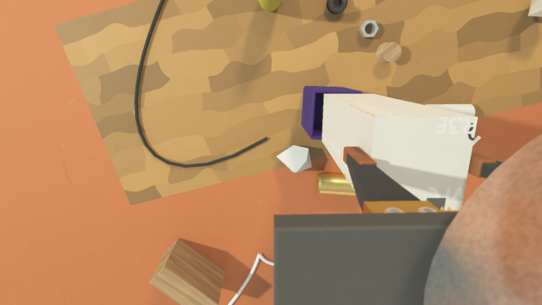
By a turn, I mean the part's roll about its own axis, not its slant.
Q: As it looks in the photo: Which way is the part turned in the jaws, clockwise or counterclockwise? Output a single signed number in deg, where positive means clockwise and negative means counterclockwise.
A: 0
